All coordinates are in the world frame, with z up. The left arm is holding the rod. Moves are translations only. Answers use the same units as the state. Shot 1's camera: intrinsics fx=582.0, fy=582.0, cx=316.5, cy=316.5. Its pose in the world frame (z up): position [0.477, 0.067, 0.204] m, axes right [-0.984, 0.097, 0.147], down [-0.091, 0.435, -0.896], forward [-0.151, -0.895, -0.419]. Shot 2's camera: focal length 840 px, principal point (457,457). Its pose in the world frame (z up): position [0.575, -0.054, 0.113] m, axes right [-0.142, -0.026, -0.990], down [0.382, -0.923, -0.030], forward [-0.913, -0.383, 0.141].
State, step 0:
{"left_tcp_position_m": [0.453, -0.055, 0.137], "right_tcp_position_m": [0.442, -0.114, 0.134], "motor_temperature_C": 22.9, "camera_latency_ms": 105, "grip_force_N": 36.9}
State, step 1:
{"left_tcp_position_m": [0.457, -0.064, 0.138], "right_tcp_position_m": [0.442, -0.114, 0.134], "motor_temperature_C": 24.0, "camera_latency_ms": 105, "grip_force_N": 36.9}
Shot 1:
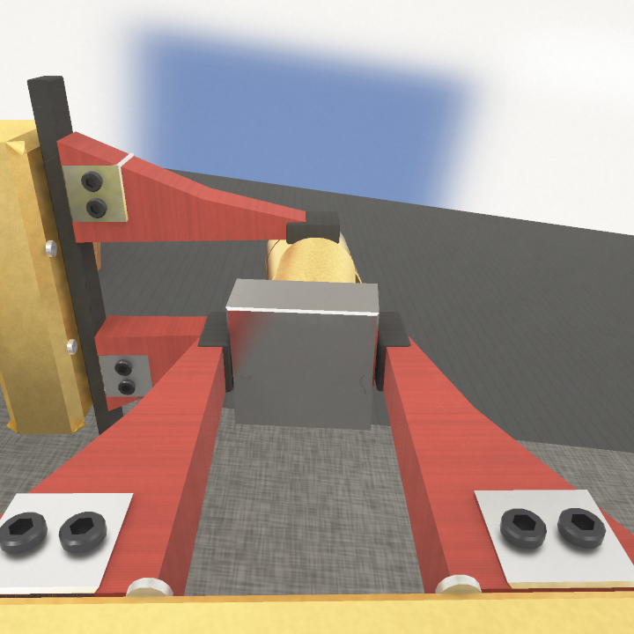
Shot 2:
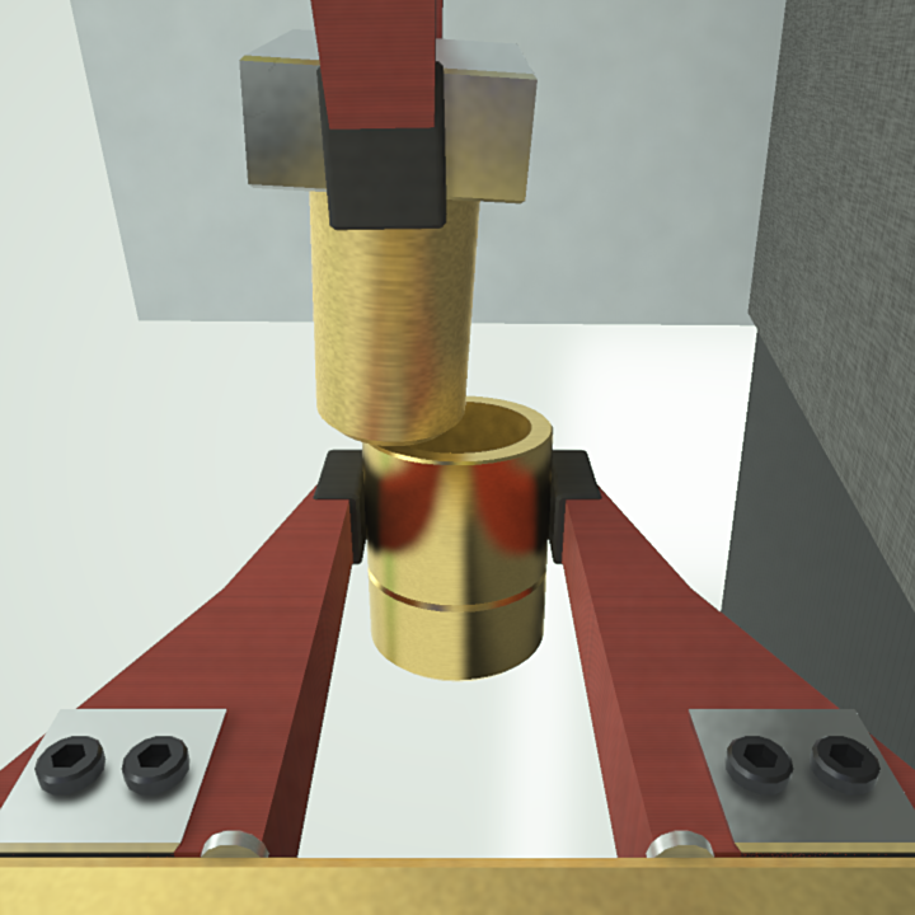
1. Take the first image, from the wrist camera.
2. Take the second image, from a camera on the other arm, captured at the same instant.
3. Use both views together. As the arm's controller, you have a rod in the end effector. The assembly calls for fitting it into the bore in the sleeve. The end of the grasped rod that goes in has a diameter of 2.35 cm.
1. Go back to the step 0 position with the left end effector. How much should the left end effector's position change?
[-0.004, 0.009, -0.001]
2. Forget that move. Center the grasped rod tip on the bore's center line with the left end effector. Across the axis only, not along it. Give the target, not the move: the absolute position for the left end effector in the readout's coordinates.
[0.456, -0.064, 0.127]
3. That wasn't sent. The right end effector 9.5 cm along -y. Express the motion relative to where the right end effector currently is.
[0.000, -0.095, 0.000]
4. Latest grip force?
36.9 N
